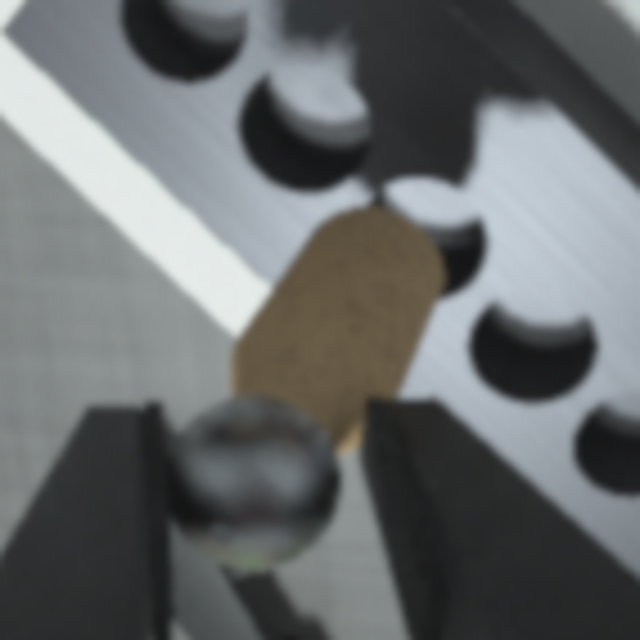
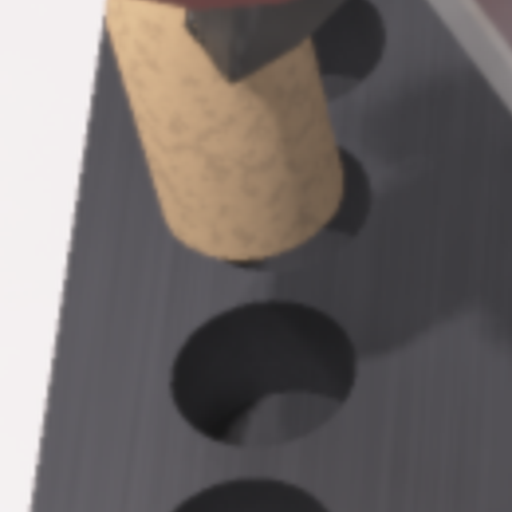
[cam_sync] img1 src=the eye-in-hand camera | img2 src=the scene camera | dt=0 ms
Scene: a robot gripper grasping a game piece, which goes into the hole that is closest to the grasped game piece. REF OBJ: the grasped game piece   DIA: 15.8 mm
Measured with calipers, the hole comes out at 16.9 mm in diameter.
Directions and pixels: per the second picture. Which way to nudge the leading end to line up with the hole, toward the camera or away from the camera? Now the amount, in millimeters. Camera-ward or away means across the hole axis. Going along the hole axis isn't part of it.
Toward, 4.5 mm

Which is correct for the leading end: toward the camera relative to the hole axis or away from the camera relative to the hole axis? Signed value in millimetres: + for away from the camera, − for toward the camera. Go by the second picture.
+4.5

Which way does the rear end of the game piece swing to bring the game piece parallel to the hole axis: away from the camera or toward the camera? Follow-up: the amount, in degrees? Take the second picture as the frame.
Toward, 2.1°
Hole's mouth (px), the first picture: [421, 242]
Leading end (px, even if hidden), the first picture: [372, 271]
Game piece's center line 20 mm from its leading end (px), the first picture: [323, 360]
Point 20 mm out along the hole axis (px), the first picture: [393, 316]
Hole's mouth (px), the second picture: [263, 372]
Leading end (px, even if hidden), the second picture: [254, 194]
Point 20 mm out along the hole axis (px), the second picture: [227, 229]
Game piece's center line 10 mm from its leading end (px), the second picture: [232, 115]
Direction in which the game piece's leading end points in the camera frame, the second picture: [0.06, 0.61, 0.79]
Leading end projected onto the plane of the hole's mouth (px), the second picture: [286, 328]
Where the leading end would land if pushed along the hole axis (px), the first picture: [401, 206]
